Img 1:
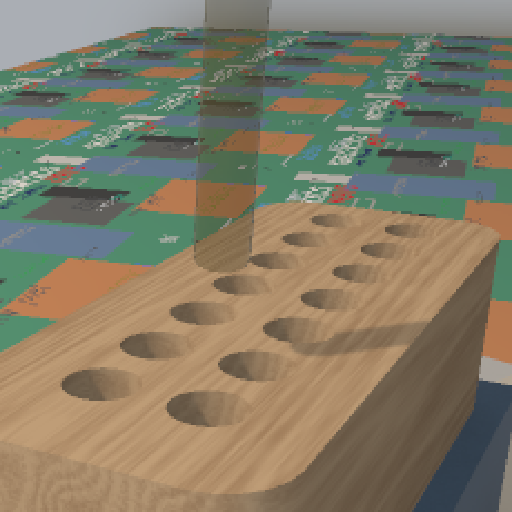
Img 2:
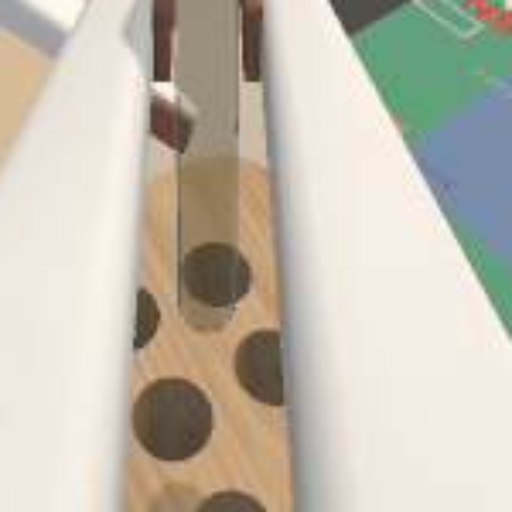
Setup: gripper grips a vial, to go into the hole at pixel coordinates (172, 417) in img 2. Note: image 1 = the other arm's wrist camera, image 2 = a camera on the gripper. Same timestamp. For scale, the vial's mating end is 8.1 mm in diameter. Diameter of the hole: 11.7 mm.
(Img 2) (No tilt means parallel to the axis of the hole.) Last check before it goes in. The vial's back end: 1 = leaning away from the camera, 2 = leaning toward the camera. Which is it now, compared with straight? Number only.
1

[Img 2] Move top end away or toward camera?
toward

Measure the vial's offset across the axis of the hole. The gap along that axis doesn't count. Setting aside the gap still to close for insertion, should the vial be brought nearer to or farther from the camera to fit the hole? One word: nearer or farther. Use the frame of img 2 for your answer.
nearer

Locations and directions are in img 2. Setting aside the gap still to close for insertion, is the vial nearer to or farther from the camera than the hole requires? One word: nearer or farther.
farther

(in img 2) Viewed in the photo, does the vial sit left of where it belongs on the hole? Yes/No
No

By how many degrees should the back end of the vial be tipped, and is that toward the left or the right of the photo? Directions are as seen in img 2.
6°, toward the right.

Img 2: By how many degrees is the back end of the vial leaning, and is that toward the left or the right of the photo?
6°, toward the left.
